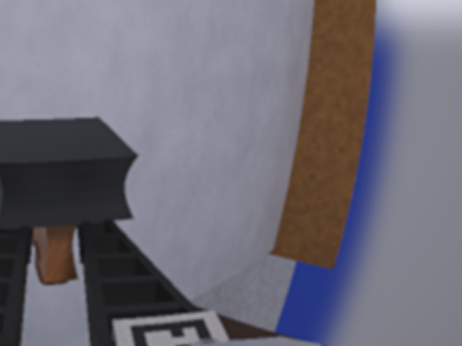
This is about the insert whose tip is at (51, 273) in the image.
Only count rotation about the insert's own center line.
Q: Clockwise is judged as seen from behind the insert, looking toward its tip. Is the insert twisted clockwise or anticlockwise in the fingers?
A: Anticlockwise
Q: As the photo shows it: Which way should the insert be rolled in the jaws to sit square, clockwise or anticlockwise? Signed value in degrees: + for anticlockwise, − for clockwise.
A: -10
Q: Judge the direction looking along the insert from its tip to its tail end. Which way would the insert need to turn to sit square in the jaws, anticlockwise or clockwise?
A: Anticlockwise
